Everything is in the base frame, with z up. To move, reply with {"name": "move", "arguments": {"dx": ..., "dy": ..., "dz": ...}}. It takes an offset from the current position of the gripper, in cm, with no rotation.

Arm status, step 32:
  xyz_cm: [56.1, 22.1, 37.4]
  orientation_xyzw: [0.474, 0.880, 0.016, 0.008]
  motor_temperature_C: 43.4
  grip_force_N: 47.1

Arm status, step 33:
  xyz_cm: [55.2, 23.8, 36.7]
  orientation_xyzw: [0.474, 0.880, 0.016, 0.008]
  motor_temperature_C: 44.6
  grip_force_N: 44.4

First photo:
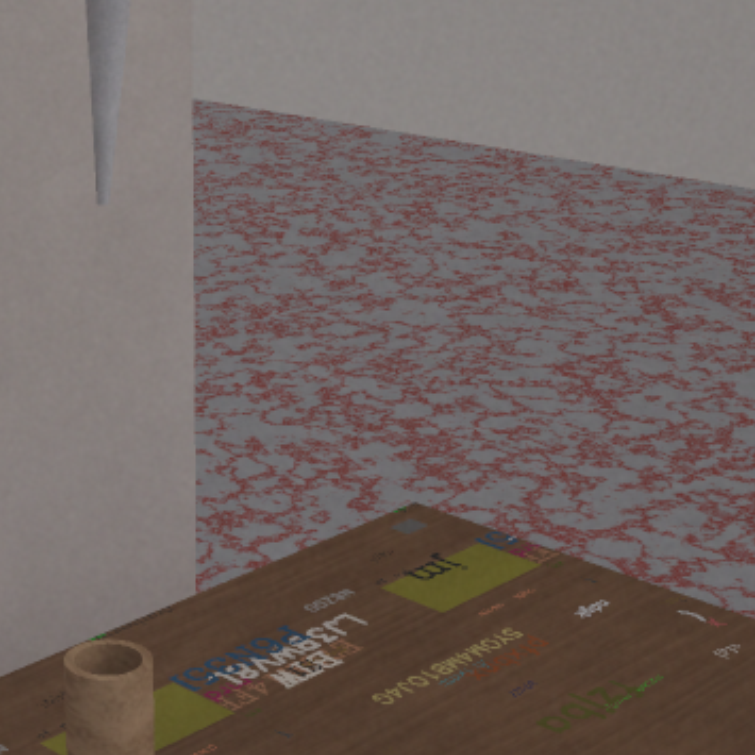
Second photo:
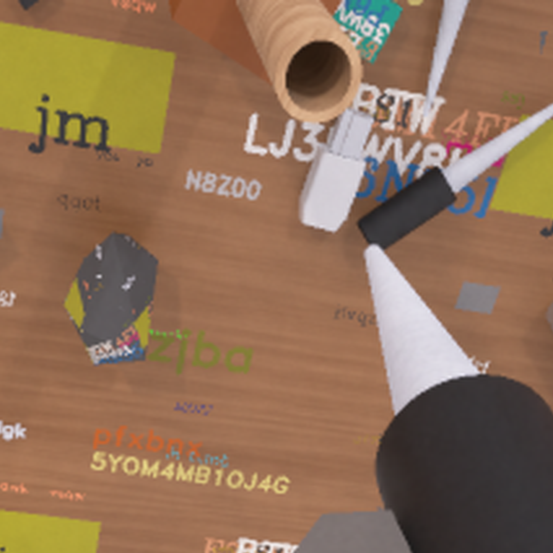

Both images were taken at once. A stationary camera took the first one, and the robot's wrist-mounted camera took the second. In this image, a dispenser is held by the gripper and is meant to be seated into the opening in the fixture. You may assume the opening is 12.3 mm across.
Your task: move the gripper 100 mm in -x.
{"name": "move", "arguments": {"dx": -10.0, "dy": 0.0, "dz": 0.0}}
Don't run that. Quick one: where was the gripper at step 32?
[56.1, 22.1, 37.4]
